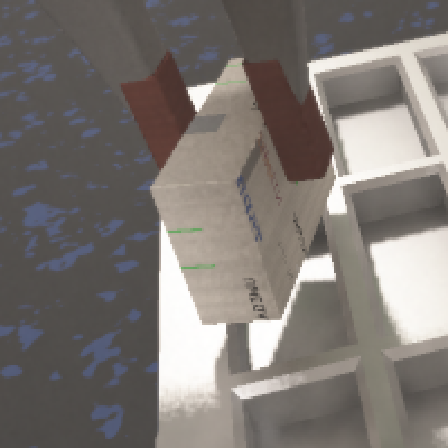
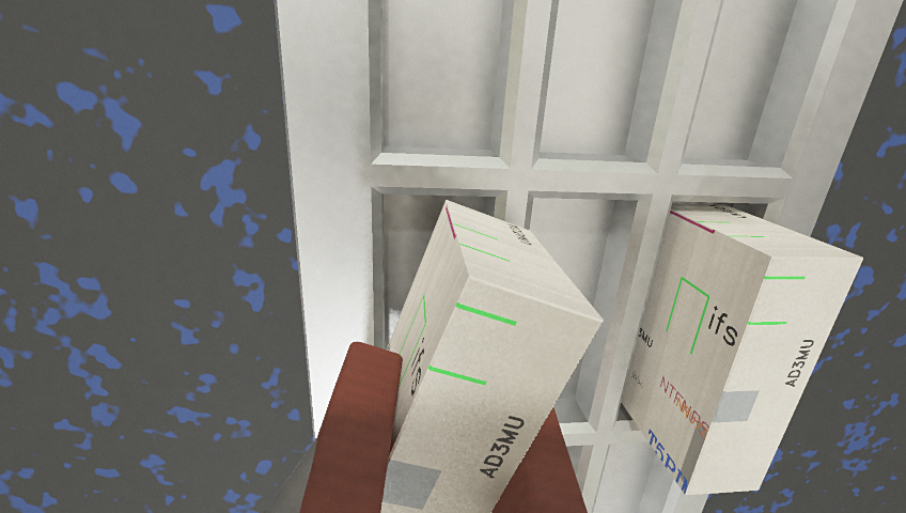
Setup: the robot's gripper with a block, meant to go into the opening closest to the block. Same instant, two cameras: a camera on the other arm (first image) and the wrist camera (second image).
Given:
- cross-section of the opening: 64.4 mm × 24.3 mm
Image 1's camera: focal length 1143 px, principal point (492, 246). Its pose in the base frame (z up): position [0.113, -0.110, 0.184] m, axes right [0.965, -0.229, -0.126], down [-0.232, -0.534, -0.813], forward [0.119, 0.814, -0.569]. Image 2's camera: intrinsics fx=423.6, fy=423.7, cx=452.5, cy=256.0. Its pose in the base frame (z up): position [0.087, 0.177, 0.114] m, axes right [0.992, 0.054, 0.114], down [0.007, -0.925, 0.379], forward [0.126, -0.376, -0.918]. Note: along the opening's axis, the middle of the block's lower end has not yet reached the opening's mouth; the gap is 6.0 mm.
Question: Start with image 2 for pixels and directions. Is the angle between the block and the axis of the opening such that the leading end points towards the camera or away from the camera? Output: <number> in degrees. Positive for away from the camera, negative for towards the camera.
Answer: 1

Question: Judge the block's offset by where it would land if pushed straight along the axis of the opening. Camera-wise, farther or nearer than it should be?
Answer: Nearer

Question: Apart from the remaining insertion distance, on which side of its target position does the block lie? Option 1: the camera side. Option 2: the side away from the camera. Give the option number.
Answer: 1

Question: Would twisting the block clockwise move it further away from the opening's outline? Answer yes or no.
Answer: Yes

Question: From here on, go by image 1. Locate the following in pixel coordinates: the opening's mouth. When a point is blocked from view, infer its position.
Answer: (281, 272)

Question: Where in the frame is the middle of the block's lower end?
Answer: (274, 246)

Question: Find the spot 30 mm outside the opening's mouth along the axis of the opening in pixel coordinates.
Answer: (251, 166)

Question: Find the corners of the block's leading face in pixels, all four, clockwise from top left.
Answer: (268, 184), (336, 178), (281, 321), (202, 326)

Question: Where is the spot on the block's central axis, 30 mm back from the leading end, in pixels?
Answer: (240, 138)

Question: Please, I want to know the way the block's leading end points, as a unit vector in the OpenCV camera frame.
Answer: [0.15, 0.81, 0.56]

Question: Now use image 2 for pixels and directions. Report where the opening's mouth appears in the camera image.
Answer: (434, 330)

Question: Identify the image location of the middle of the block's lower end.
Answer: (436, 334)

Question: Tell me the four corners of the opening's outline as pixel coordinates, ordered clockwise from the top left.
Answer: (381, 196), (497, 199), (475, 432), (383, 437)

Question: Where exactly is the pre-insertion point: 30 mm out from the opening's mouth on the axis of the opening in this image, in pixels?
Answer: (447, 424)

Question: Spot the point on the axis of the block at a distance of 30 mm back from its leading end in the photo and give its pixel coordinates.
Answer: (446, 438)

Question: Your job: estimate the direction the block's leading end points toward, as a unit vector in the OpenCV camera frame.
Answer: [-0.09, -0.37, 0.92]

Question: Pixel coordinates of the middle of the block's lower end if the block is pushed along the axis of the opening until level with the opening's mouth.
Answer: (434, 320)

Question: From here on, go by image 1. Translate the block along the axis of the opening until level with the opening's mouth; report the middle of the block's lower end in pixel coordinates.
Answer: (280, 266)
